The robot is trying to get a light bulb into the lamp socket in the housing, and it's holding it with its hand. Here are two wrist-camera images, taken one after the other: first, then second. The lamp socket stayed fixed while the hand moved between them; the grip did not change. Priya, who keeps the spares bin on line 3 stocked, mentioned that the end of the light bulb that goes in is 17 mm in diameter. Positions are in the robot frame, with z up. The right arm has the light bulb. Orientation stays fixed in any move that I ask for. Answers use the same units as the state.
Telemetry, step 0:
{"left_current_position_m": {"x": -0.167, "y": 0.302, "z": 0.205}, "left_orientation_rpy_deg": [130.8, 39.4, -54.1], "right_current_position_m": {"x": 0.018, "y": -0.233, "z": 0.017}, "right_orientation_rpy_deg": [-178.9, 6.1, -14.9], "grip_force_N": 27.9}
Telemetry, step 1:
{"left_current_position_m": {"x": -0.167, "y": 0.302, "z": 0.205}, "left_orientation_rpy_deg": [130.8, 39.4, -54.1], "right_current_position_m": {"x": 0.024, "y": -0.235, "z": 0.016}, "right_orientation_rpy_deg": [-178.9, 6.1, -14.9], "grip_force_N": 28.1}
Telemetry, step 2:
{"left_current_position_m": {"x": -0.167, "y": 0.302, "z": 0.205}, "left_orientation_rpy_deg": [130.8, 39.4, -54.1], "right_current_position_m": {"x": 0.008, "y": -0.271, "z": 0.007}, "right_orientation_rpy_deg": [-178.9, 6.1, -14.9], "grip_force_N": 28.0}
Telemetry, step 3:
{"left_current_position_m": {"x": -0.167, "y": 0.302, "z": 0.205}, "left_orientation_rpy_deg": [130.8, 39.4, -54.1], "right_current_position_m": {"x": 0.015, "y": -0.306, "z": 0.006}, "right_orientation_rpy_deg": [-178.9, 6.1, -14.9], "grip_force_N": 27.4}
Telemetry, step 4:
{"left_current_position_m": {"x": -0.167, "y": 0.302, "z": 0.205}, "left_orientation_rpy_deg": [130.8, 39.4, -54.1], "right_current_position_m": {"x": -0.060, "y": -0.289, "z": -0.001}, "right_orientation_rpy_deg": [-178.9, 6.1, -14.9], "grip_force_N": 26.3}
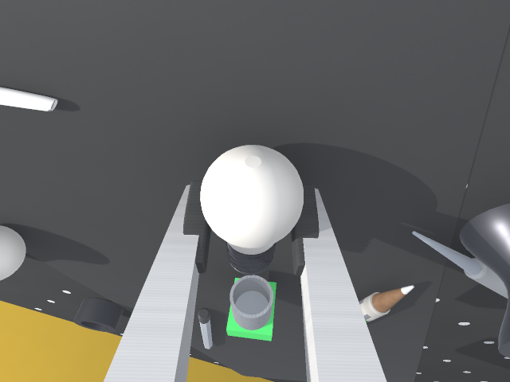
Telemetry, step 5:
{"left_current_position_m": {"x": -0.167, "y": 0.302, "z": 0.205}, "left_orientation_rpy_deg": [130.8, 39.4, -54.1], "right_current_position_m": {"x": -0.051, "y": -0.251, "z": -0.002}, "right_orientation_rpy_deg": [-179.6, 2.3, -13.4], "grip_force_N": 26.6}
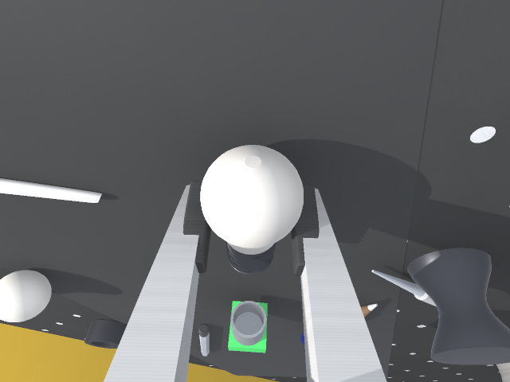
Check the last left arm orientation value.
[130.8, 39.4, -54.1]
